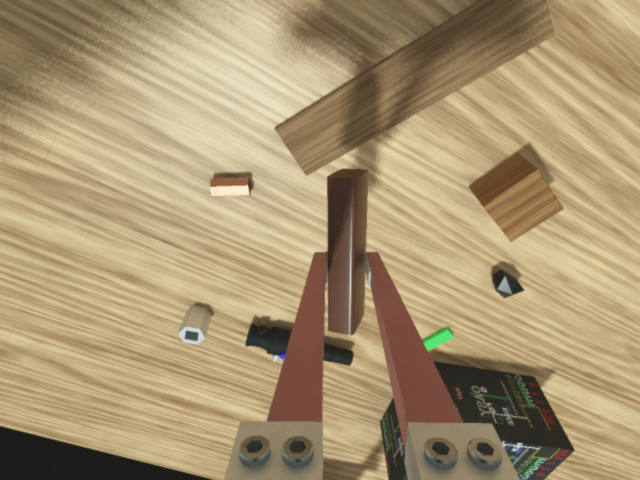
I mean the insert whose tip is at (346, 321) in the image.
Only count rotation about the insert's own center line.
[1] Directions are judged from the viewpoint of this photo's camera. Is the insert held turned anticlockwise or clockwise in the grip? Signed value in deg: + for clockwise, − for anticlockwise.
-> 19
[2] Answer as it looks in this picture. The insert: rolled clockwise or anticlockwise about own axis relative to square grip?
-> Clockwise
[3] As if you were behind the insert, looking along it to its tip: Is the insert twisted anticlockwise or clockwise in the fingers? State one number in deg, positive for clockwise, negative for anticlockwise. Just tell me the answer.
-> 19
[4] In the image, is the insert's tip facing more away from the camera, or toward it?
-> Away
